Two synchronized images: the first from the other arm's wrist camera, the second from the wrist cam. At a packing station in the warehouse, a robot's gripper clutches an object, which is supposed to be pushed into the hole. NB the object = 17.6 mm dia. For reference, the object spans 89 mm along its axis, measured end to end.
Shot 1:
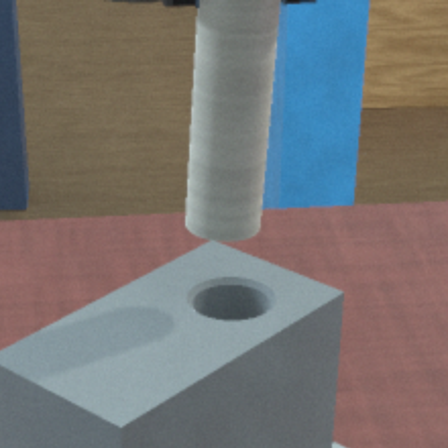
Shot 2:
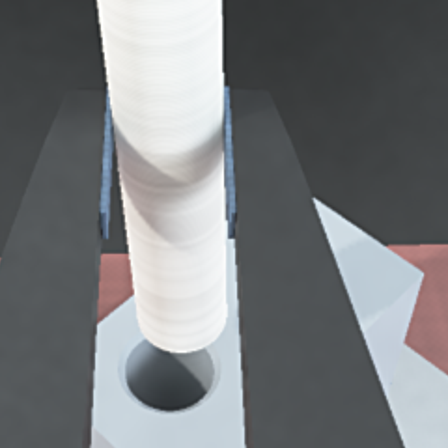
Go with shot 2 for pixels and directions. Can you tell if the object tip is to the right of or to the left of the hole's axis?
right
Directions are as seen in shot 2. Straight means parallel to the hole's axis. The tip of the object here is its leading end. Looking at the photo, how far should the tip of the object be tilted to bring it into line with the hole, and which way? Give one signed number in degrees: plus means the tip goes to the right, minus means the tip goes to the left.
-3°
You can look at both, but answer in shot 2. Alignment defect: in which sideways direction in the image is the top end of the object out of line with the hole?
Left
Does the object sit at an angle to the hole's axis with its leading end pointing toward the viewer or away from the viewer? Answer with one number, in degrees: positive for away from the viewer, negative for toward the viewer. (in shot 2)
0
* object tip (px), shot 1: [222, 225]
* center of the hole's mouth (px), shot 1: [231, 298]
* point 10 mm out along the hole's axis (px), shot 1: [232, 261]
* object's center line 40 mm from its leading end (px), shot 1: [235, 56]
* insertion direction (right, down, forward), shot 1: [0.02, 0.80, 0.60]
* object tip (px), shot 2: [182, 313]
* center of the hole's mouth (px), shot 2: [169, 367]
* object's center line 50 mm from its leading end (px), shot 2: [169, 138]
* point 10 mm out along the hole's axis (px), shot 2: [169, 340]
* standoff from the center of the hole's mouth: 19.5 mm
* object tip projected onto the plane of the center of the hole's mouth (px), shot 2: [181, 367]
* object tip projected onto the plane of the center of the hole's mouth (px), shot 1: [221, 298]
